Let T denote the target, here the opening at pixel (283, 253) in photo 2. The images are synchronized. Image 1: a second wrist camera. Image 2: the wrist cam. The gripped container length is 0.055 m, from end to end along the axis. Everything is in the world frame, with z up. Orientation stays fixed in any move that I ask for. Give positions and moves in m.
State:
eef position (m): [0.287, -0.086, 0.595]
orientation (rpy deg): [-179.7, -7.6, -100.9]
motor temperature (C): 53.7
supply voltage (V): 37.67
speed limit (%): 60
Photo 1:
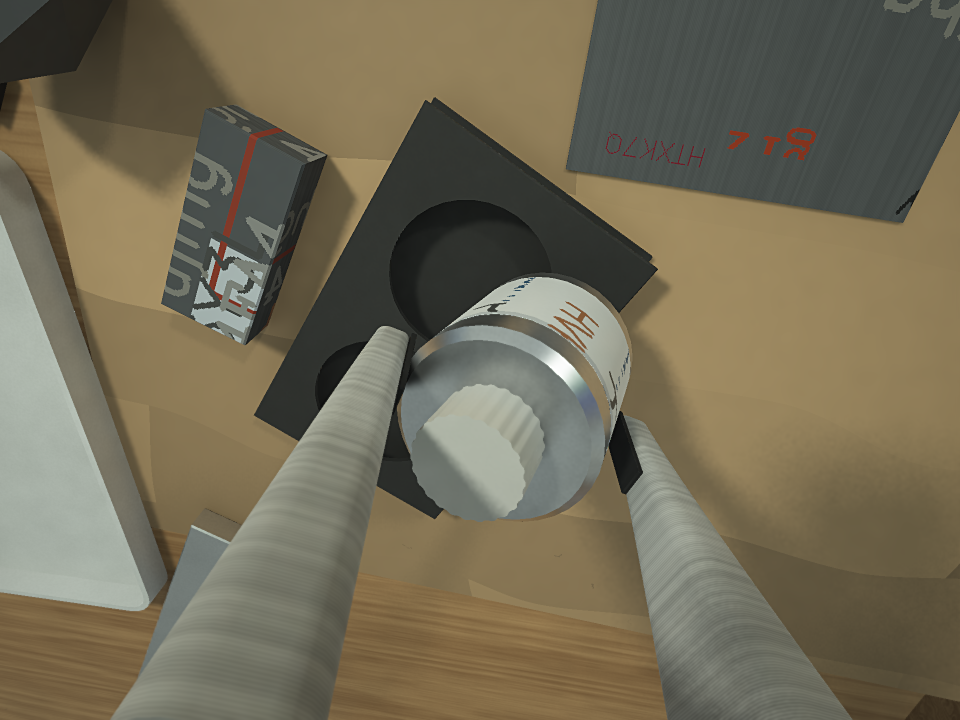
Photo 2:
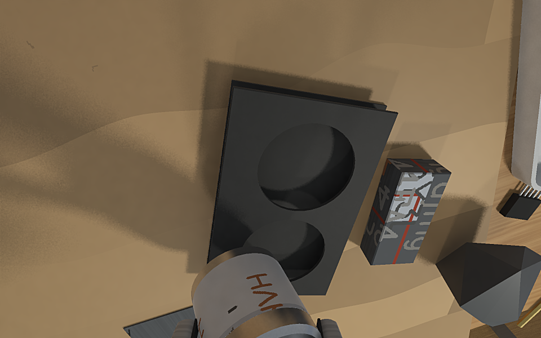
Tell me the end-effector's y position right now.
-0.086
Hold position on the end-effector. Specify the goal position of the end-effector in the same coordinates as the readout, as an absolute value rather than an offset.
[0.287, -0.086, 0.595]
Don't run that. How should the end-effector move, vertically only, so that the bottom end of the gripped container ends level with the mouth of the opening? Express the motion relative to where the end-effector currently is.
[0.000, 0.000, -0.015]
